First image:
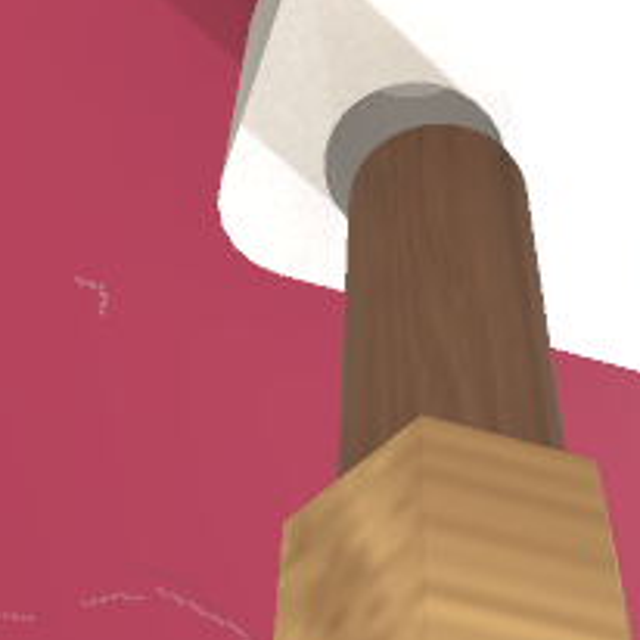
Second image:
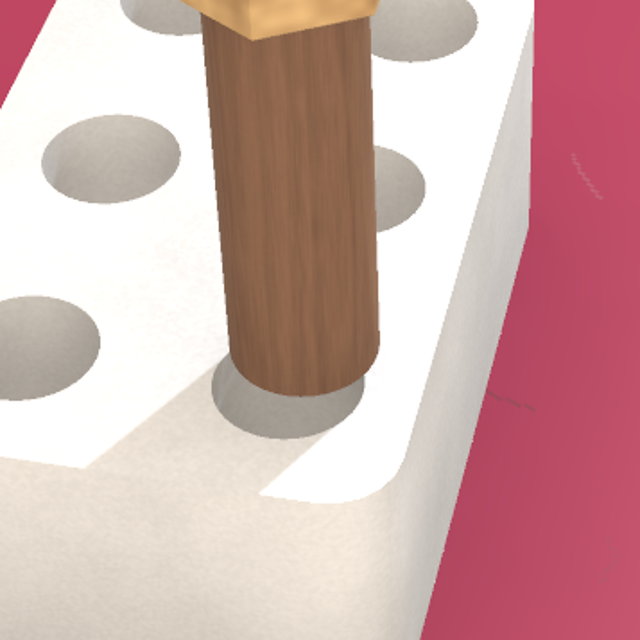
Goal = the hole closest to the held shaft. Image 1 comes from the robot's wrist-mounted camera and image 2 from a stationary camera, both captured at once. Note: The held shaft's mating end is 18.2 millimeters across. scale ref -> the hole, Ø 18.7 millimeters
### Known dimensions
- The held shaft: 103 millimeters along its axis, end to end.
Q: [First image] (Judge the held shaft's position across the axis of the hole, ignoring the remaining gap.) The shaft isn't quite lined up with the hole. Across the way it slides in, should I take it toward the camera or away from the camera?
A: toward
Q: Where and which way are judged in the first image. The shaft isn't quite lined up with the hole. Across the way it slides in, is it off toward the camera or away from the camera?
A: away
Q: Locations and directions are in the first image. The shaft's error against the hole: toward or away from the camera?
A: Away
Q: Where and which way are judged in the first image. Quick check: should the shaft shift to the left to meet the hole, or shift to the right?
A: It should shift to the left.
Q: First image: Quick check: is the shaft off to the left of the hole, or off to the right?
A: It's off to the right.
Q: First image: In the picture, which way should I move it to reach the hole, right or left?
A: left
